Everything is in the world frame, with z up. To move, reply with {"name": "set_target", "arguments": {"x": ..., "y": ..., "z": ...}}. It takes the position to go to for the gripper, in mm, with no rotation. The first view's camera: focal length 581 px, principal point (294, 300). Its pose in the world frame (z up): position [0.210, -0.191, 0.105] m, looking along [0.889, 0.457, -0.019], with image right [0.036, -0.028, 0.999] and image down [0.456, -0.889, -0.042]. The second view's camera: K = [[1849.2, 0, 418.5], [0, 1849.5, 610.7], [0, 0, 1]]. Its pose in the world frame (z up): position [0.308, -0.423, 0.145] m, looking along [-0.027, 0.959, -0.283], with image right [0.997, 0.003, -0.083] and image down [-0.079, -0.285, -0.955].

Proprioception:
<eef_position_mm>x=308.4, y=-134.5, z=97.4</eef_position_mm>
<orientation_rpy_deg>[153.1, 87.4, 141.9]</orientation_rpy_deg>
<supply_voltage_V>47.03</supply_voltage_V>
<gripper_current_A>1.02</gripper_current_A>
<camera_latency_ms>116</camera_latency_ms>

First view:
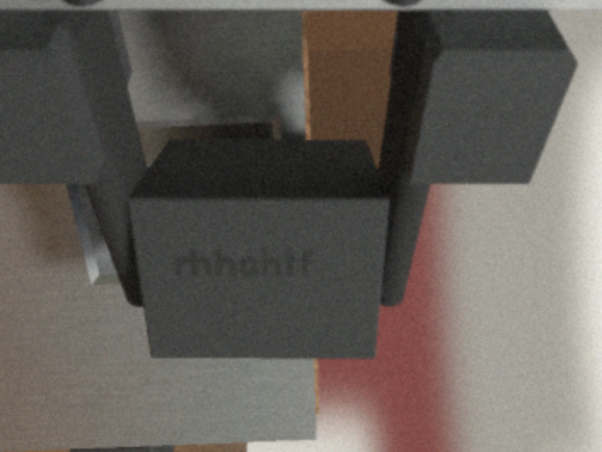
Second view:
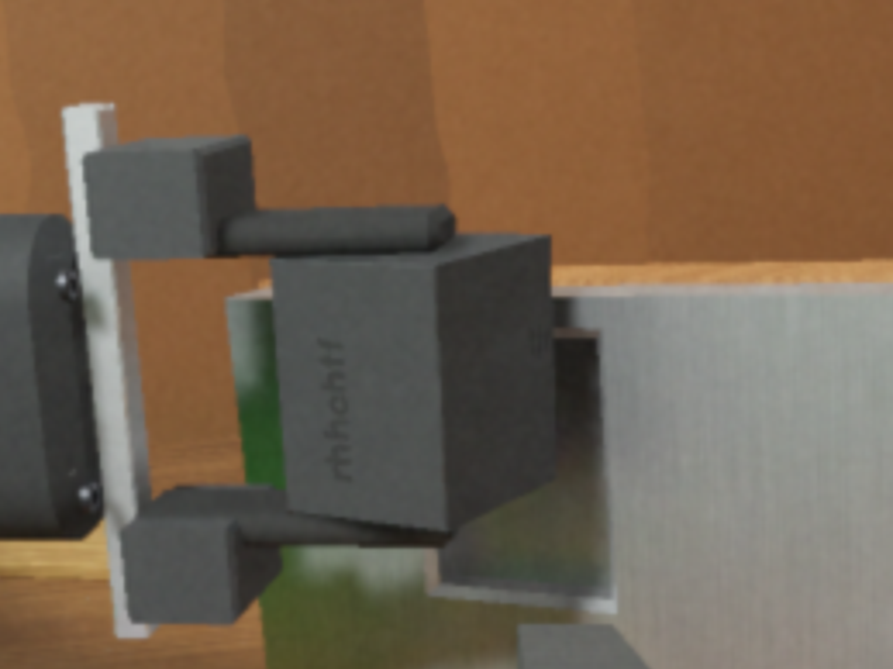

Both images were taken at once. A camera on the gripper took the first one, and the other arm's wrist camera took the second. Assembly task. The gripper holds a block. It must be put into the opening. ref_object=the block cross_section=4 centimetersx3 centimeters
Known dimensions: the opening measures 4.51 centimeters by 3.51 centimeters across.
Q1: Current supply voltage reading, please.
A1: 47.03 V

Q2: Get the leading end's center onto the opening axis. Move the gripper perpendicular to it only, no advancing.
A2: {"name": "set_target", "arguments": {"x": 309.3, "y": -135.1, "z": 76.3}}

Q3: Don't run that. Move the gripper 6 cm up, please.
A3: {"name": "set_target", "arguments": {"x": 308.4, "y": -134.5, "z": 157.4}}
